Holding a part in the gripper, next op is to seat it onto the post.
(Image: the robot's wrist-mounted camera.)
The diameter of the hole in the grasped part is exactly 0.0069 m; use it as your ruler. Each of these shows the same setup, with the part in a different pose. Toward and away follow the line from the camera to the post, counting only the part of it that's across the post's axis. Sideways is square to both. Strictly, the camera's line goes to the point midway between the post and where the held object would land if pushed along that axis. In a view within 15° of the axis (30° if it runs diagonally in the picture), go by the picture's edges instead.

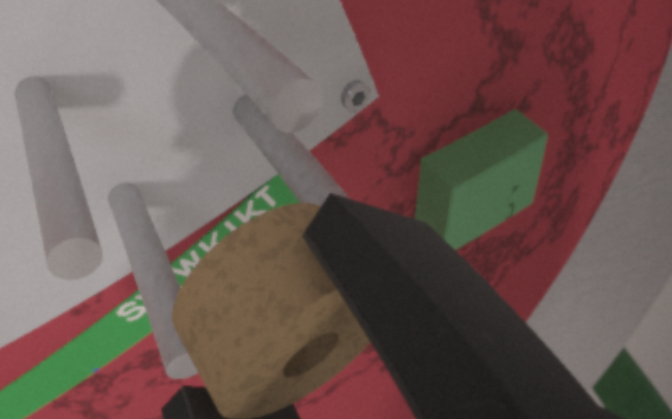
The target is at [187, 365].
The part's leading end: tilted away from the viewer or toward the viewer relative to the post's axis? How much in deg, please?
7° toward

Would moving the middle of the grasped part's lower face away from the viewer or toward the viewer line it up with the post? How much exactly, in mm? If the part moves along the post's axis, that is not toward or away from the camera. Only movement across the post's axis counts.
20.2 mm away

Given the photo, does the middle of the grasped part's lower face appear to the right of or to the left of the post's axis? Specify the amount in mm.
12.5 mm right

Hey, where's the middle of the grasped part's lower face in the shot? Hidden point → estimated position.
[256, 277]

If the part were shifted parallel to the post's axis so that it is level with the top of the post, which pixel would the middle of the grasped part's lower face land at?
[237, 242]

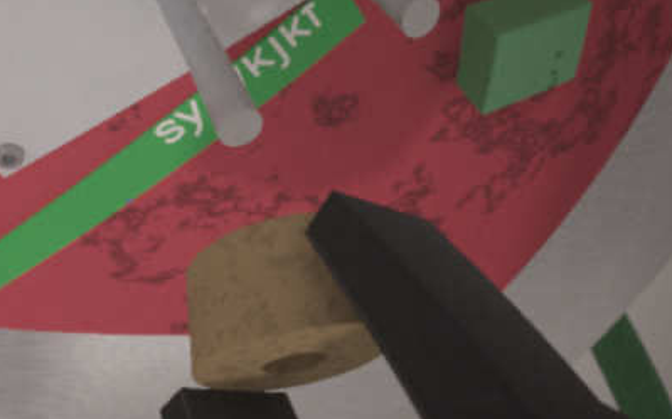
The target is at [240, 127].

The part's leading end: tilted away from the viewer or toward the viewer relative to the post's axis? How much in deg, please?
7° toward

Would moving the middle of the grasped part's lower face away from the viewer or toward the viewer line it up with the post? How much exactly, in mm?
1.0 mm toward

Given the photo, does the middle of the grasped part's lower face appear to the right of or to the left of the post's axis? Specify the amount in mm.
2.0 mm left

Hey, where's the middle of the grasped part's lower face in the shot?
[280, 262]

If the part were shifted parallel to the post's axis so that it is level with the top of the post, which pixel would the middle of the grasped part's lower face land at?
[229, 139]

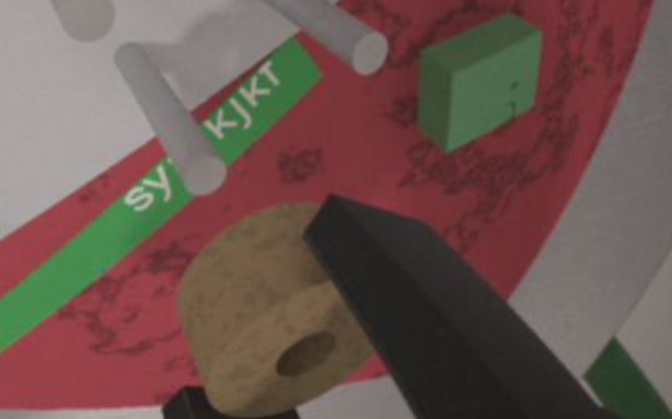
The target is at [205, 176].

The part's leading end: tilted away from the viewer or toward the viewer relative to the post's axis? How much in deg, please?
0°

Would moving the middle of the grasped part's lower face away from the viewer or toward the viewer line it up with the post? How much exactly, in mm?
0.0 mm

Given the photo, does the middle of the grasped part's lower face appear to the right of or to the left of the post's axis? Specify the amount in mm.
0.0 mm

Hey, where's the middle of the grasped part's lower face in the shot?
[264, 277]

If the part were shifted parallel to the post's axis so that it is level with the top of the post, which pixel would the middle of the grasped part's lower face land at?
[205, 176]

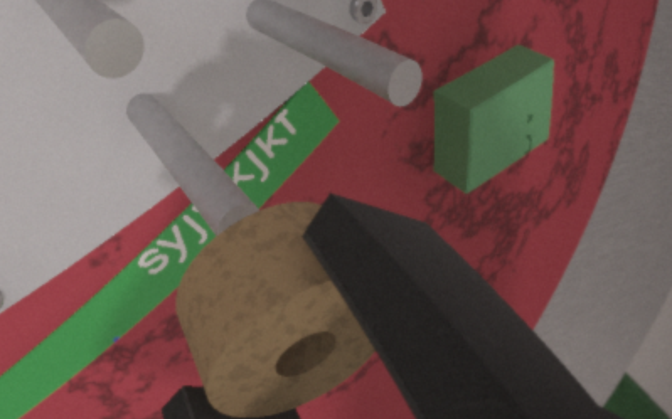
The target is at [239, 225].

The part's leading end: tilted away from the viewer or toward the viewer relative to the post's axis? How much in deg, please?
5° toward

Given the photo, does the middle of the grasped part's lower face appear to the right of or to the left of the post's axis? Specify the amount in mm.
1.5 mm left

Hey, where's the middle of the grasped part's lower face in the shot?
[264, 277]

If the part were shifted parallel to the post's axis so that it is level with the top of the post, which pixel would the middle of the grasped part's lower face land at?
[228, 230]

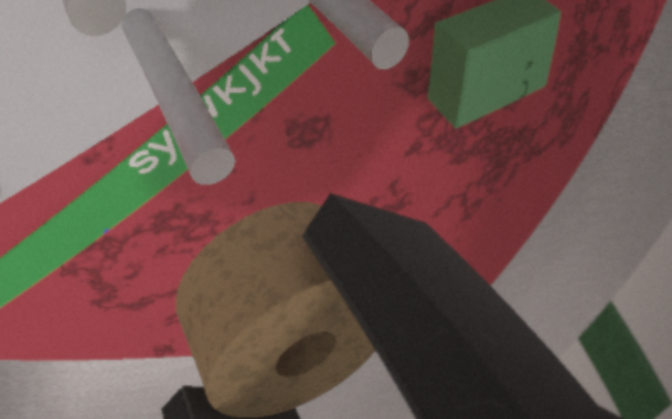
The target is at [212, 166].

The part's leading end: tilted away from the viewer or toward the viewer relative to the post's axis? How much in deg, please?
6° away

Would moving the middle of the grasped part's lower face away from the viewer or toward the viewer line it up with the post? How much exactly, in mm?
0.0 mm

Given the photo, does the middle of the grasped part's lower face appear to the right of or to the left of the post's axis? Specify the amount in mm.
0.0 mm

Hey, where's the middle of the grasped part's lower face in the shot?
[264, 277]

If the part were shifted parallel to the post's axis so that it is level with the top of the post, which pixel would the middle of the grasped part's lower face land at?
[213, 167]

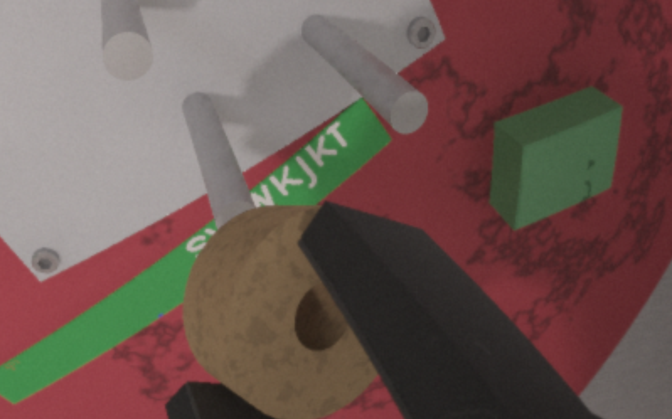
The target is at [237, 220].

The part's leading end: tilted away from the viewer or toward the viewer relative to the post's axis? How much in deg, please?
24° away

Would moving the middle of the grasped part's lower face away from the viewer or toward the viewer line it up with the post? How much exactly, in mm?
2.3 mm away

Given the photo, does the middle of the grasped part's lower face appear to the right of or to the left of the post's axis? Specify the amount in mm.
0.7 mm right

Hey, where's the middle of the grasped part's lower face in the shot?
[267, 298]

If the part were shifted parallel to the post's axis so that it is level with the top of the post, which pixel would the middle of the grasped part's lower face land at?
[237, 206]

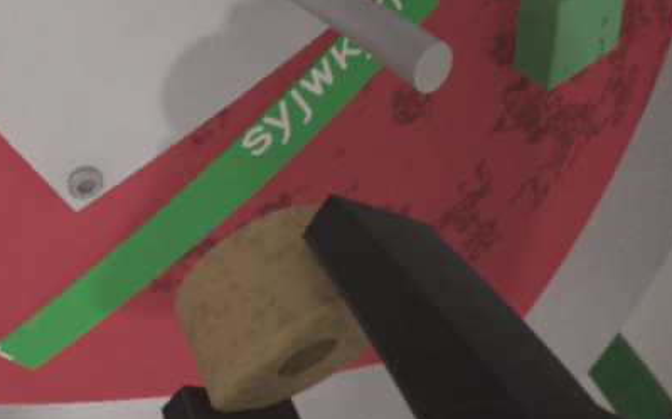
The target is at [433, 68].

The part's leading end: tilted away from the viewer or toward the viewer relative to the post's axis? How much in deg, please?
8° toward

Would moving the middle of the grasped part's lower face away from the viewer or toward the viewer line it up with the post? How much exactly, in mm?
3.5 mm away

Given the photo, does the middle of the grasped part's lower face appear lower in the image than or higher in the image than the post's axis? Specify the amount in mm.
30.4 mm lower

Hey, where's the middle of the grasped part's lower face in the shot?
[262, 271]

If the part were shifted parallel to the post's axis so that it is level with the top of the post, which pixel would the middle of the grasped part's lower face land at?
[246, 243]

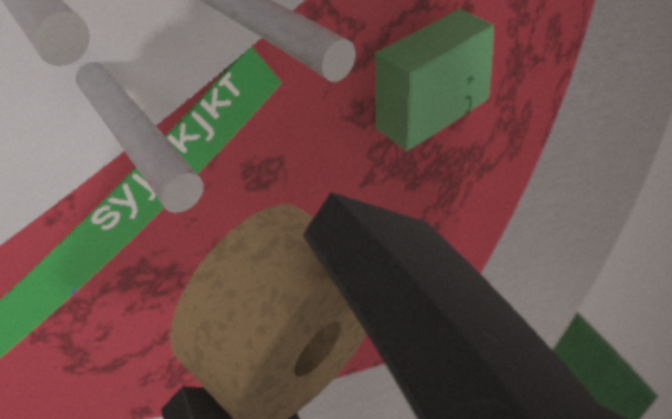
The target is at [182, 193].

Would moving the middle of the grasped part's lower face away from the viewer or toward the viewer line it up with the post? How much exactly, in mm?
1.2 mm away

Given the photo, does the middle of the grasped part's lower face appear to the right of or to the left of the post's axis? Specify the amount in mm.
0.8 mm left

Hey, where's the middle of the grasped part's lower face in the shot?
[245, 289]

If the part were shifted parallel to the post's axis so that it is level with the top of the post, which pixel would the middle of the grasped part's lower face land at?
[174, 191]
